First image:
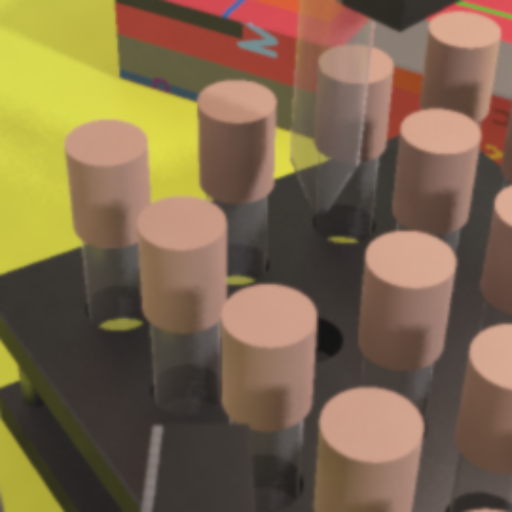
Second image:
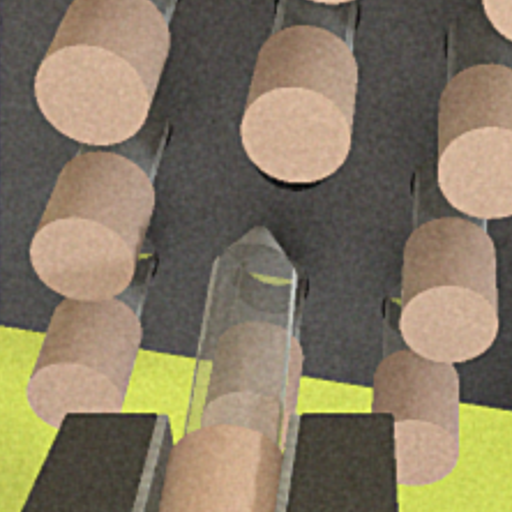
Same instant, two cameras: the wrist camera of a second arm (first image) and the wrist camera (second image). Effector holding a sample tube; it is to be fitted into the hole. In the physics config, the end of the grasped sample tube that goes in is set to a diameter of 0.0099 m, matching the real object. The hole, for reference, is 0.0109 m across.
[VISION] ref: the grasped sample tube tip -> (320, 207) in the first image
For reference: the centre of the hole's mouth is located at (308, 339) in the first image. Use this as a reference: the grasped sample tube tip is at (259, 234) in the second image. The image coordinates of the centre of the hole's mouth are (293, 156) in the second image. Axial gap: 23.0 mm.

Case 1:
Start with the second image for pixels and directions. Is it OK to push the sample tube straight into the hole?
No. Shift the sample tube 2.4 mm right and 2.4 mm away from the camera. Then slide it straight in.
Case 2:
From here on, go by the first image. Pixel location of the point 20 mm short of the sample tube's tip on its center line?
(330, 89)
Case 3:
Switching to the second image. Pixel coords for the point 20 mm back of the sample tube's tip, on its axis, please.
(246, 336)
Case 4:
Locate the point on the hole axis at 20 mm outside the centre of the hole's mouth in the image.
(278, 240)
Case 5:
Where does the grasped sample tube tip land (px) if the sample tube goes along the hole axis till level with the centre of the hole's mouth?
(278, 138)
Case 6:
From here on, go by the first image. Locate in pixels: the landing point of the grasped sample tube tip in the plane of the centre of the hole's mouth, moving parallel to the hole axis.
(313, 325)
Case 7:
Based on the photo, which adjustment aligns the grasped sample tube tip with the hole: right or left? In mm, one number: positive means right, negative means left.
-0.6
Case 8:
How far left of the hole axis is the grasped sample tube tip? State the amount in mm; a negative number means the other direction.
-0.6
